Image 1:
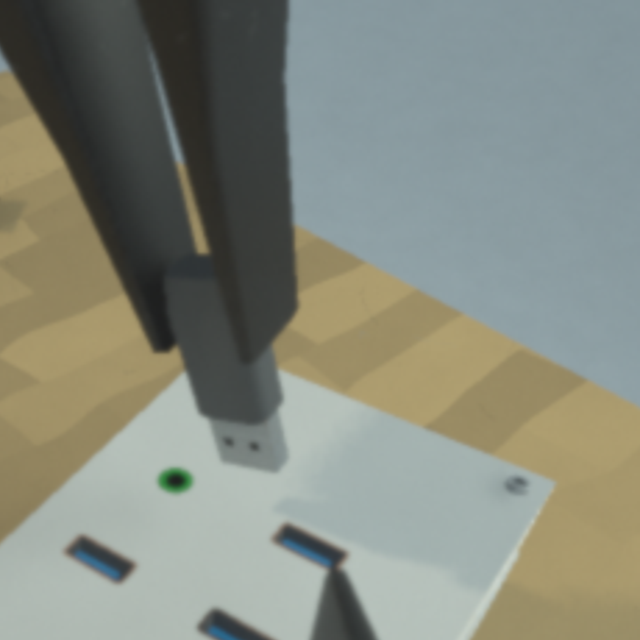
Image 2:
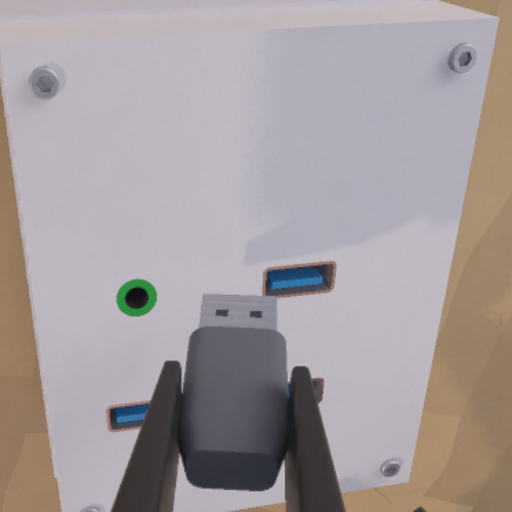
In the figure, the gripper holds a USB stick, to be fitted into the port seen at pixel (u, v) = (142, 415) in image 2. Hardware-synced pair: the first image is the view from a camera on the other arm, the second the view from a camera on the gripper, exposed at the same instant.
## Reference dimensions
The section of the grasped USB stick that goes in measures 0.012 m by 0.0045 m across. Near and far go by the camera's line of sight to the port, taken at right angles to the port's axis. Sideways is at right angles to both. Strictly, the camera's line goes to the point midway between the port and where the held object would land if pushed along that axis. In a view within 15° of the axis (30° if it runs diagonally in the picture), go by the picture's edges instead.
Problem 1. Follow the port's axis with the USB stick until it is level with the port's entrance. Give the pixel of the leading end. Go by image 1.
(247, 505)
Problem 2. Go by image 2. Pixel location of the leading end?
(239, 305)
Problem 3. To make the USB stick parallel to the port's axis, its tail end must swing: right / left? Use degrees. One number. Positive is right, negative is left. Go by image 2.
+18
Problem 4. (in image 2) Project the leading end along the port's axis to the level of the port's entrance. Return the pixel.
(220, 276)
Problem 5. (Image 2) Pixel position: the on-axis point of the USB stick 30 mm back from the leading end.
(233, 428)
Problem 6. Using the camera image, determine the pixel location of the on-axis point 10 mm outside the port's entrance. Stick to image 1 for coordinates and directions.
(97, 521)
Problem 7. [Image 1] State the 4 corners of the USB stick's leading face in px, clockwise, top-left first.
(233, 447), (290, 458), (277, 475), (220, 463)
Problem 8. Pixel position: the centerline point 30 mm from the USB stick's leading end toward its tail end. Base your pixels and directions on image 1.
(215, 314)
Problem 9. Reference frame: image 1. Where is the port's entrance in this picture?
(99, 558)
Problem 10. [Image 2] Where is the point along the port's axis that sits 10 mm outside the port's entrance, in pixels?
(152, 445)
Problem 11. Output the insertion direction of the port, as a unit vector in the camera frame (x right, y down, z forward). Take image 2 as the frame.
[-0.22, -0.55, 0.80]
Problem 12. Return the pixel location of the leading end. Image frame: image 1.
(254, 460)
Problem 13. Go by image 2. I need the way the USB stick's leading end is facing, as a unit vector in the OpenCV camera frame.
[0.08, -0.65, 0.76]
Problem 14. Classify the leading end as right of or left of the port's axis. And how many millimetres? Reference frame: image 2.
Right, 23 mm
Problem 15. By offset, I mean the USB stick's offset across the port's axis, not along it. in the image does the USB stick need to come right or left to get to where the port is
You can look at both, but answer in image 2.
left
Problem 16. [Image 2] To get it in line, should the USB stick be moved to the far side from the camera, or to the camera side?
To the far side from the camera, 20 mm.
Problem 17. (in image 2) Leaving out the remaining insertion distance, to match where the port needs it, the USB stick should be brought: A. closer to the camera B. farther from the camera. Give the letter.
B
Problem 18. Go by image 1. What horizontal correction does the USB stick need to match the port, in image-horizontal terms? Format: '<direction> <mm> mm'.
left 27 mm
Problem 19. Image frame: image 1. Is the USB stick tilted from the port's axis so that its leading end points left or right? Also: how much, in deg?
Right, 18°
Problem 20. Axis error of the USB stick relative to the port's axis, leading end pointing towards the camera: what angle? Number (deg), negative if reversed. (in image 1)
+4
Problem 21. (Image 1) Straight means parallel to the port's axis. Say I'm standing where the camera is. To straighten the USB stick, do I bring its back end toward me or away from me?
Toward
